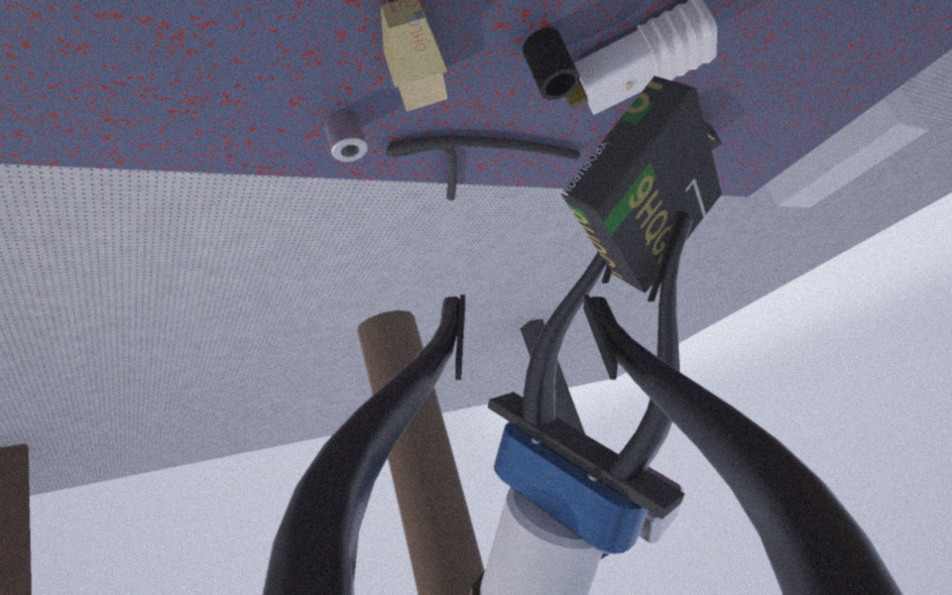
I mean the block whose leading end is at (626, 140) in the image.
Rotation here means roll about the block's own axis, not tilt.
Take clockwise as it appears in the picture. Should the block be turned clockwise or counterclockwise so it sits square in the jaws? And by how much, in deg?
9° counterclockwise
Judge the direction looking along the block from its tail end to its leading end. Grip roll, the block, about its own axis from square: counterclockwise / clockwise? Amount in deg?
9° counterclockwise
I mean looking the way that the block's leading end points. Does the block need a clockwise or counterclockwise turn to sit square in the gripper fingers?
Clockwise
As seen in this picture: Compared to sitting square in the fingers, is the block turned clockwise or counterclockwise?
Clockwise
